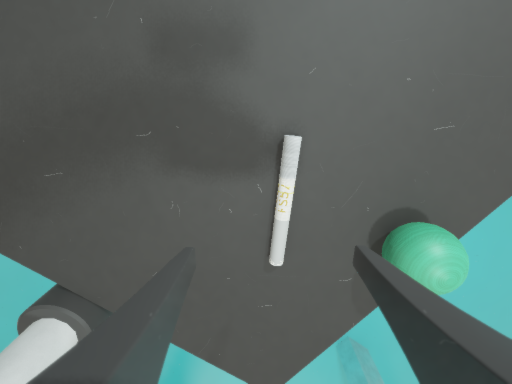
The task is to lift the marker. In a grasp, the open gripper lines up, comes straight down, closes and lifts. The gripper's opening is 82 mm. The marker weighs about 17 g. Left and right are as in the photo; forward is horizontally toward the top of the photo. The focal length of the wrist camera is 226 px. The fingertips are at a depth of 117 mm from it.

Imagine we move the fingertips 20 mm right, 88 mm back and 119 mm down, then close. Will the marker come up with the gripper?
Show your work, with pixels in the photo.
Open fingertips: (245, 261) and (316, 260)
Their height above the table: 8 mm
Way in: clear.
The fingers overlap it by 8 mm from their tips.
Width at the pads: 15 mm
Once gripped, the pads press on it head-on.
Weight: about 17 g
Center of mass: (283, 204), 68 mm horizontally from the middle of where it's gripped
The pads can hold that.
Answer: Yes

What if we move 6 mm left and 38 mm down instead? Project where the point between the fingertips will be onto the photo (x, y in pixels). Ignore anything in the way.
(261, 222)

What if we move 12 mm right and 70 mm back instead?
(291, 353)

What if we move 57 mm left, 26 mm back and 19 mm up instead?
(156, 327)

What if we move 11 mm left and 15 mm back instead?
(254, 279)
